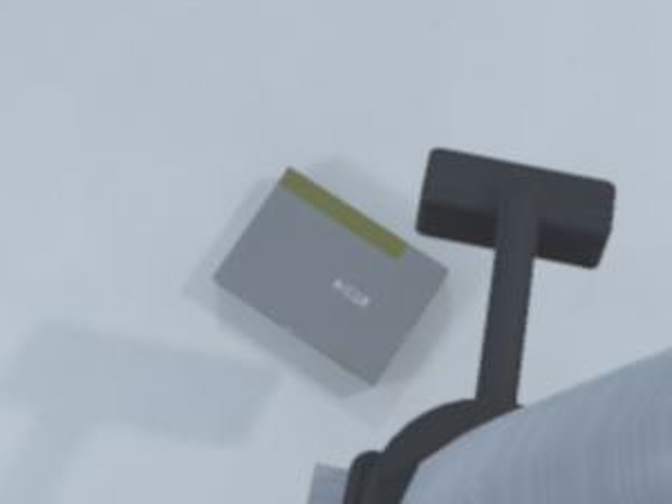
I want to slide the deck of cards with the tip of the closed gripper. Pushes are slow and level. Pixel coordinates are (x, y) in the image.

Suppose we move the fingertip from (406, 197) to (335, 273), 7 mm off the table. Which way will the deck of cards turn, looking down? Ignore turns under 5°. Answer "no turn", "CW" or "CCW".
no turn
